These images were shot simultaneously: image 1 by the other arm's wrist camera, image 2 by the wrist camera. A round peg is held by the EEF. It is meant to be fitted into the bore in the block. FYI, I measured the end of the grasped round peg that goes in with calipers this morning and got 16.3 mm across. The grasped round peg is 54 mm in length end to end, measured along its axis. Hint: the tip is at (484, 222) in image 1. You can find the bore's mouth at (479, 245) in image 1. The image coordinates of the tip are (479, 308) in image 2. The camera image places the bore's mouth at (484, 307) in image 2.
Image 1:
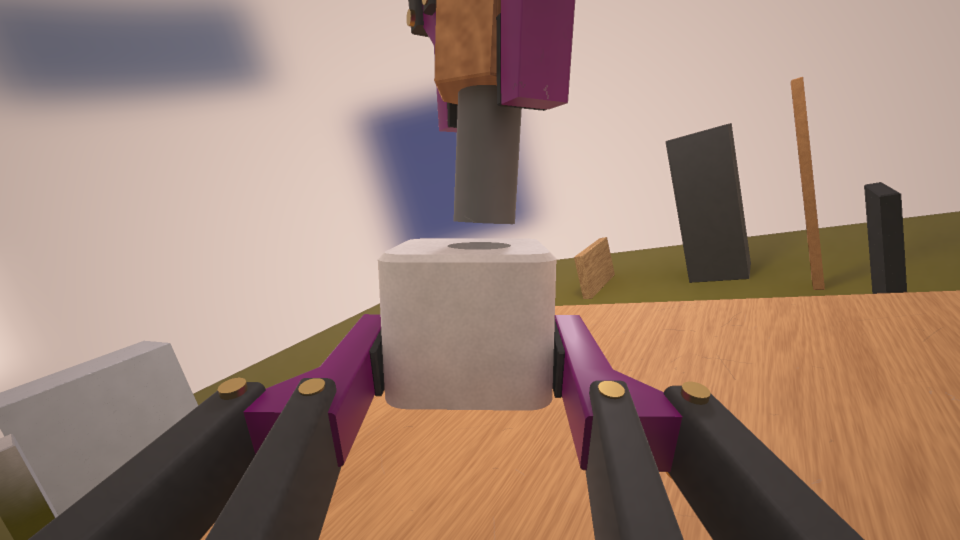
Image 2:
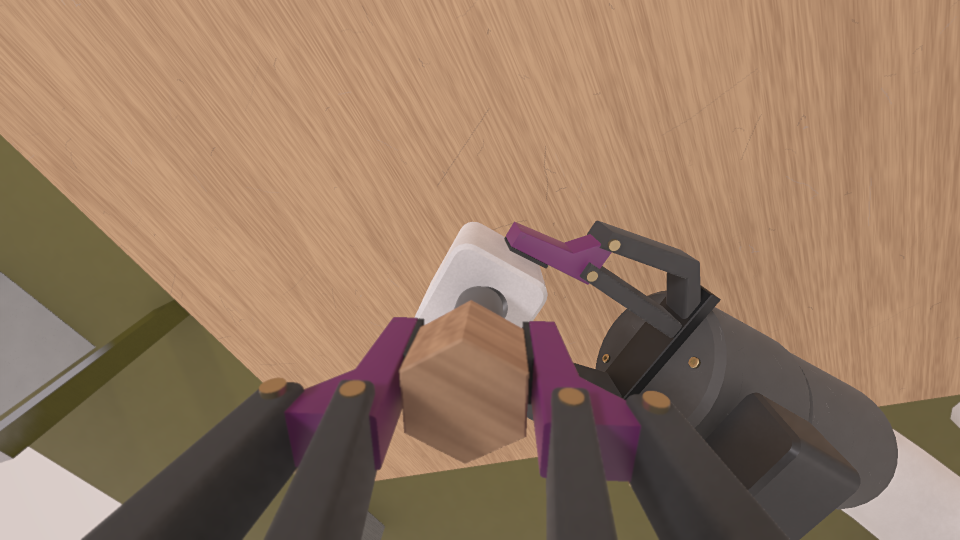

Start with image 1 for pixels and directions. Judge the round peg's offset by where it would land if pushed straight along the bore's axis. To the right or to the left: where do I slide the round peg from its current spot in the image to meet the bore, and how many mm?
To the left, 1.3 mm
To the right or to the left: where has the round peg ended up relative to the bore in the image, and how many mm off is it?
To the right, 1.3 mm
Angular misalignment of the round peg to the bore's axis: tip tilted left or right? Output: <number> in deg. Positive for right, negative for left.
-3
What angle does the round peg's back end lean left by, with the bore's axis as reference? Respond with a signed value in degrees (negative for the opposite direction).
-3
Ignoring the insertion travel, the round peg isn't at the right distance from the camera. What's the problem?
It's too far from the camera.
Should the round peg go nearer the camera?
Yes
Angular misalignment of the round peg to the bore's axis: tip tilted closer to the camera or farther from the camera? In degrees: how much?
Closer, 2°
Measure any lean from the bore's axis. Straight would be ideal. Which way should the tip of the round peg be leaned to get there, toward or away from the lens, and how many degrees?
Away from the lens, 2°
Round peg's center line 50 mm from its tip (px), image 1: (494, 18)
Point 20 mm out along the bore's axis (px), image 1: (478, 166)
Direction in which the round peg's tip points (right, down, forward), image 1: [-0.05, 0.99, 0.14]
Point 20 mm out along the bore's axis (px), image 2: (482, 335)
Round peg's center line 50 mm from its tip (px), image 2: (465, 393)
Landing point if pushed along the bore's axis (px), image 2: (480, 301)
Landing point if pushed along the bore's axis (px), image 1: (484, 244)
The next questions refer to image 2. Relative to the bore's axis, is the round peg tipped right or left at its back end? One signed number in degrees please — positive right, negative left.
-1
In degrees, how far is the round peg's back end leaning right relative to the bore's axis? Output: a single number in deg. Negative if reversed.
-1
